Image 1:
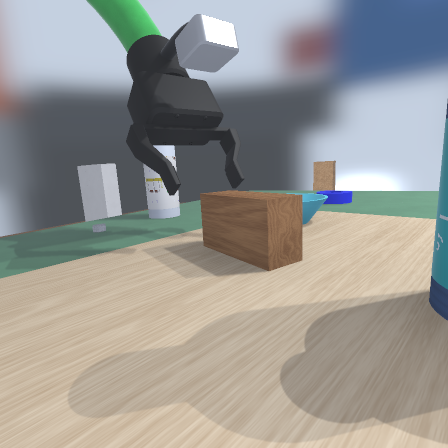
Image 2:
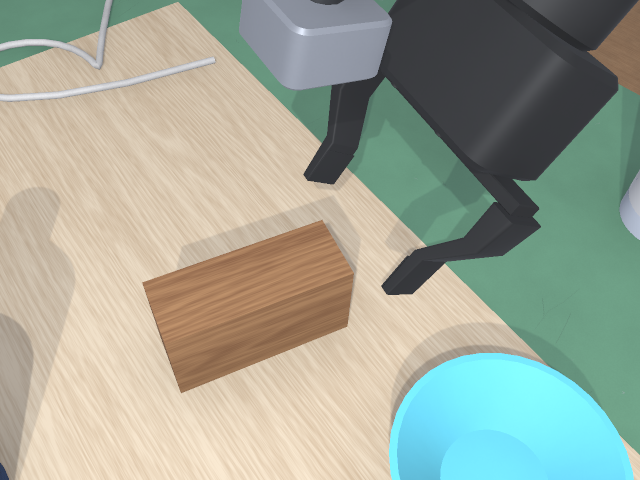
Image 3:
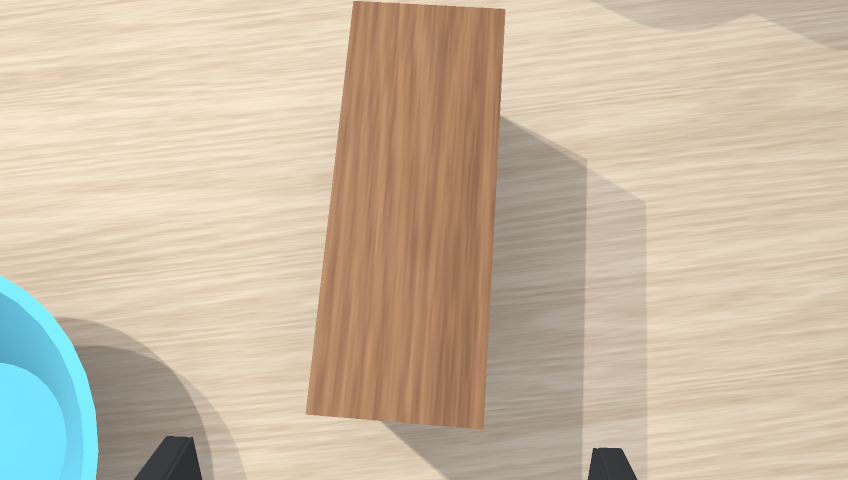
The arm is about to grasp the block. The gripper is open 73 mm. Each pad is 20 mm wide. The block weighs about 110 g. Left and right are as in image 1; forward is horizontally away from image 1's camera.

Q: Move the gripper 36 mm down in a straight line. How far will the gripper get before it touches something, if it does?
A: All the way
